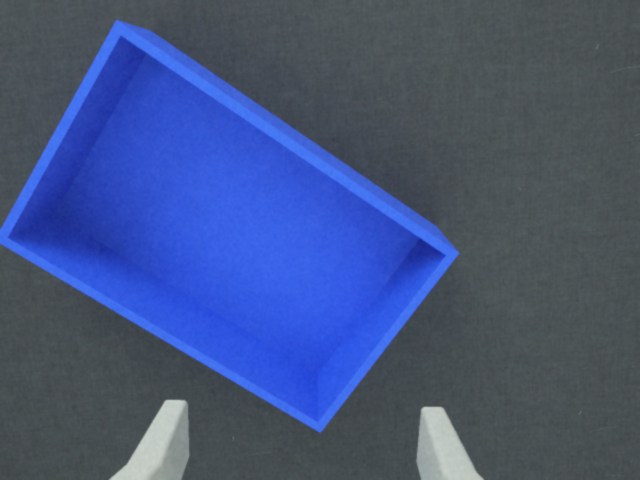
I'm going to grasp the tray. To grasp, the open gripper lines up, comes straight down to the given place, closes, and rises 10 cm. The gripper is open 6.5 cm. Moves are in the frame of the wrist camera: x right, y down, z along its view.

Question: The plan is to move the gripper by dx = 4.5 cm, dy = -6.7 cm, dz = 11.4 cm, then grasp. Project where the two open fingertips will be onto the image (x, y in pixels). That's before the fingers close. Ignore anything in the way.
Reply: (337, 212) and (472, 216)

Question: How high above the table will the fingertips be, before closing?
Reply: 1.4 cm

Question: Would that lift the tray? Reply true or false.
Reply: true
